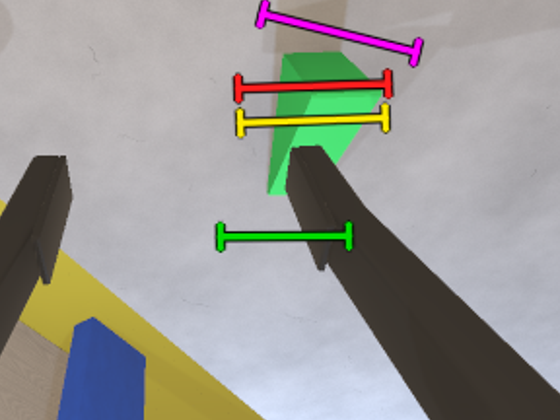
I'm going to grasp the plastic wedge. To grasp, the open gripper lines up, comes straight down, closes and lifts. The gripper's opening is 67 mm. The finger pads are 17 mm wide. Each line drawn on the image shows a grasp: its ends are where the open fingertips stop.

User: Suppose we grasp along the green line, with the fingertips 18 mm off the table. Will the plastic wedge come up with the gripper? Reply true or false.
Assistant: false
